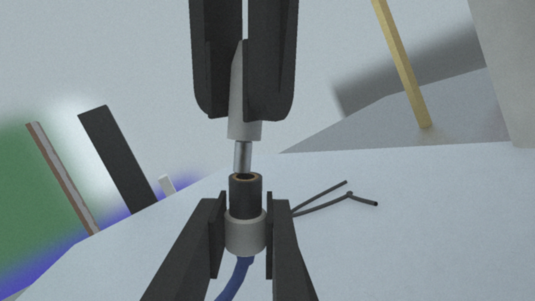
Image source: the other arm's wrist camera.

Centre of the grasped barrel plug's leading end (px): [241, 173]
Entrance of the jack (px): [245, 176]
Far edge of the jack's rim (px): [245, 173]
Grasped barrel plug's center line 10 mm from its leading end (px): [243, 142]
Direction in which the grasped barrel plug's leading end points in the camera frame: [-0.08, 0.99, 0.13]

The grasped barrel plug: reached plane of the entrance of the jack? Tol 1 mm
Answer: Yes
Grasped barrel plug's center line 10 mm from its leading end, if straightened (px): [241, 142]
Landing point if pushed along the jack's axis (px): [241, 175]

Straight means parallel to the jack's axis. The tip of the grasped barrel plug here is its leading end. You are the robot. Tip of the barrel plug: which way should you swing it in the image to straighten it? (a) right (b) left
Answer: a

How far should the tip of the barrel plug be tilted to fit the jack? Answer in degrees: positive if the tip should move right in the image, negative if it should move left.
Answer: +4°

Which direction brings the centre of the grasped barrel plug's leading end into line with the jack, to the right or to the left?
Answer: Right

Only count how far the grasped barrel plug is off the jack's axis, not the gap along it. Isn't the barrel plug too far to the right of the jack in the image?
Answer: No
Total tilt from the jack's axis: 7°
